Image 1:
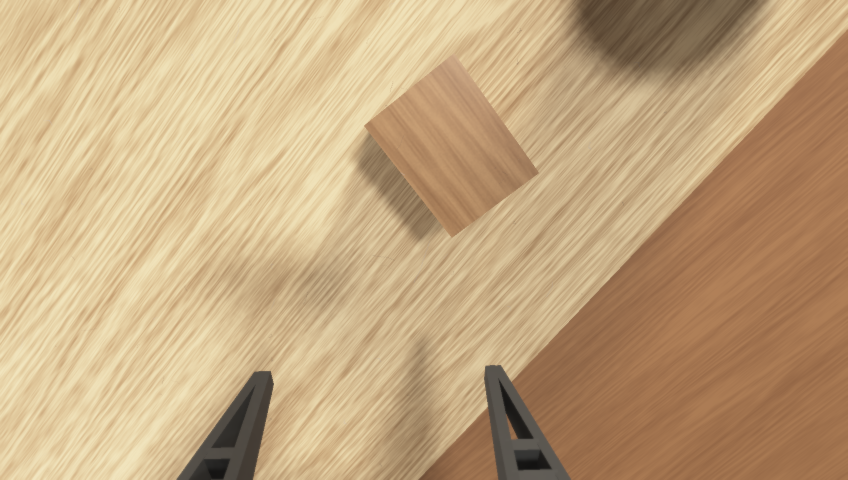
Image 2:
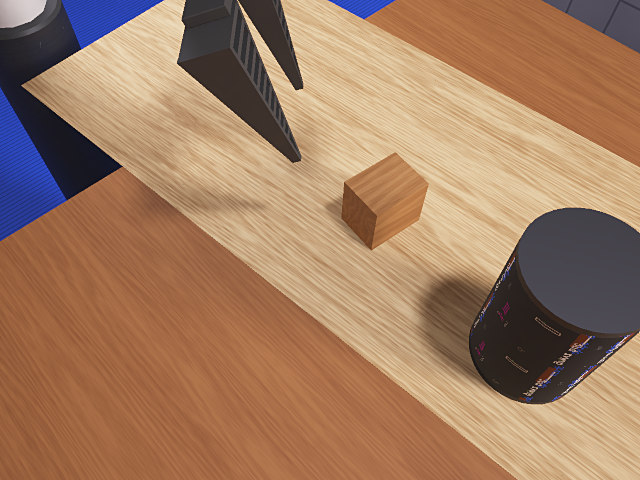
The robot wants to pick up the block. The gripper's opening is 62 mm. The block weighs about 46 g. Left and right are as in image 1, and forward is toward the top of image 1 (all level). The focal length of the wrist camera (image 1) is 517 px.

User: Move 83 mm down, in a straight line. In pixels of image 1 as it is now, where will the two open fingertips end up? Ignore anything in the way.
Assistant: (319, 281) and (458, 279)

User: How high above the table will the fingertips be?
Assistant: -5 mm

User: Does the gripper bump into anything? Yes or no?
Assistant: Yes
